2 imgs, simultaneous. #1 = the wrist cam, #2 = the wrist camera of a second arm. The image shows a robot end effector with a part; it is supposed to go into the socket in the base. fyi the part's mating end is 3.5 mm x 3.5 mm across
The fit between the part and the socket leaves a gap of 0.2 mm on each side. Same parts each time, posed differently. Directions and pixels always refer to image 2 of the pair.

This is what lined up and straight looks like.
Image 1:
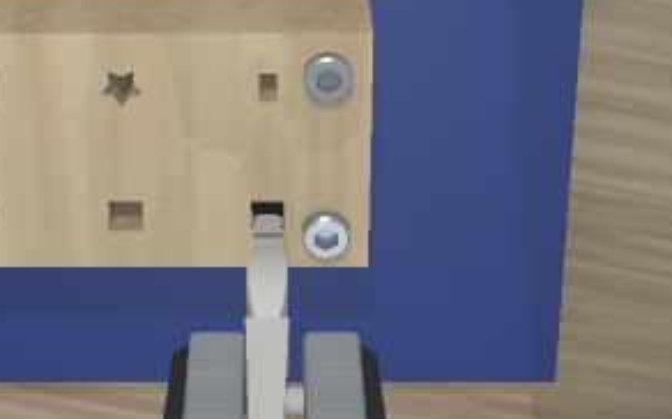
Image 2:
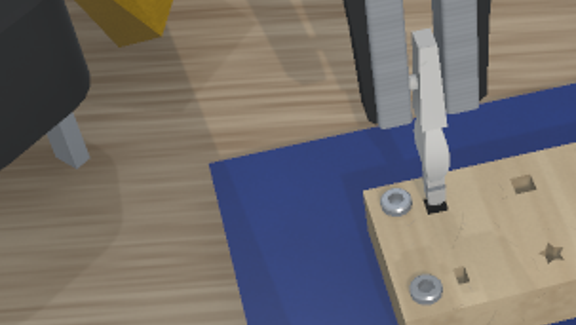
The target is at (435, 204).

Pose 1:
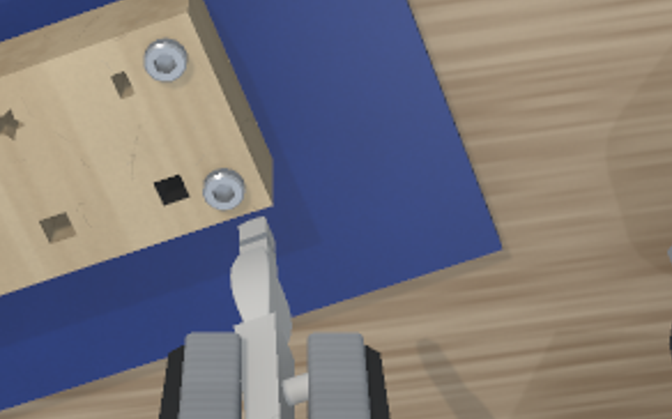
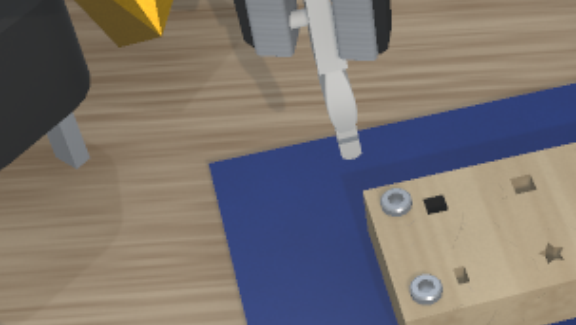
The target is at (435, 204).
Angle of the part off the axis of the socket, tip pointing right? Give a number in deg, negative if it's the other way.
3
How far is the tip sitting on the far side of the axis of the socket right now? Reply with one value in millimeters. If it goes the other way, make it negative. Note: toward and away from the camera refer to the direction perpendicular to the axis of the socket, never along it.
-8.8
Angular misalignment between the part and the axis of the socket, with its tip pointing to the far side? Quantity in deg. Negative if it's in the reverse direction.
1
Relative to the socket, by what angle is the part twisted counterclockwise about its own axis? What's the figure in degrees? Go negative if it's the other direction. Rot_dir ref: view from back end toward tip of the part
-1
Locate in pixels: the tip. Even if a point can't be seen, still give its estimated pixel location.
(351, 155)
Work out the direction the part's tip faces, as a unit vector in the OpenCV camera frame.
[0.04, 0.56, 0.83]
